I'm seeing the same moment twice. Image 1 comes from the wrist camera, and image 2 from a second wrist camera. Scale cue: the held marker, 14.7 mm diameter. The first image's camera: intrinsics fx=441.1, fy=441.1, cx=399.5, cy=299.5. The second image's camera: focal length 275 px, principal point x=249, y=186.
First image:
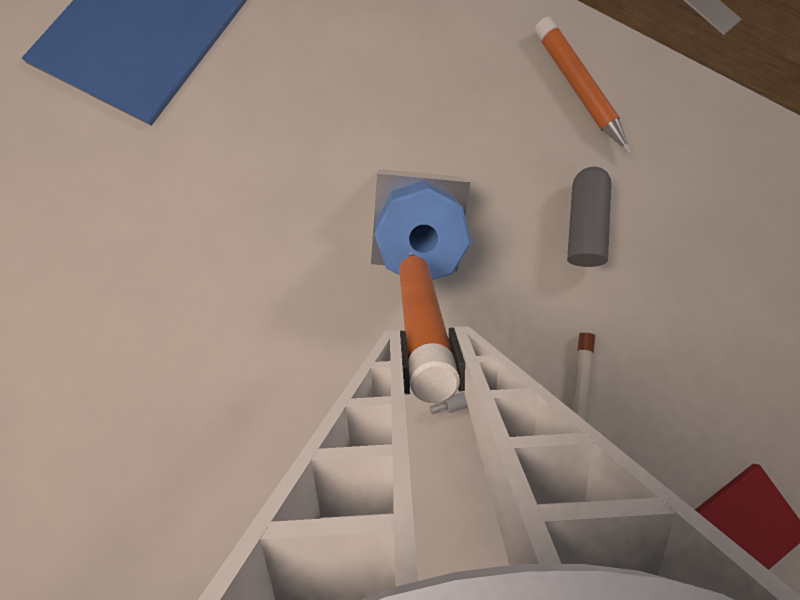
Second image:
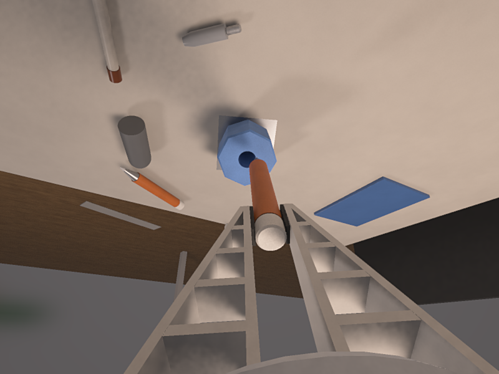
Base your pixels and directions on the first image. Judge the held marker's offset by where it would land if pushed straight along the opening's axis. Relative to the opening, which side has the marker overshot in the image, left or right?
Left
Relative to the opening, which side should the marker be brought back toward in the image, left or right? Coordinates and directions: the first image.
Right
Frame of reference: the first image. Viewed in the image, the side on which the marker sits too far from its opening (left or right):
Left
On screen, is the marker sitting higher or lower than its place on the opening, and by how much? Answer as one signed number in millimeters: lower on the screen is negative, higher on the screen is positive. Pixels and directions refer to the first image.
-6 mm
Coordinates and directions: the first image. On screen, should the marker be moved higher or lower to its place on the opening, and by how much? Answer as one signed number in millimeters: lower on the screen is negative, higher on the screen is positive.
+6 mm
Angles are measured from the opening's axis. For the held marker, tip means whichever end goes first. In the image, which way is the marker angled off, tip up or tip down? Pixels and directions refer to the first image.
Tip up
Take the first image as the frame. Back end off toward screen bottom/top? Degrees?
Toward screen bottom, 2.7°
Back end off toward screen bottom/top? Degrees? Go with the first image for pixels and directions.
Toward screen bottom, 2.7°
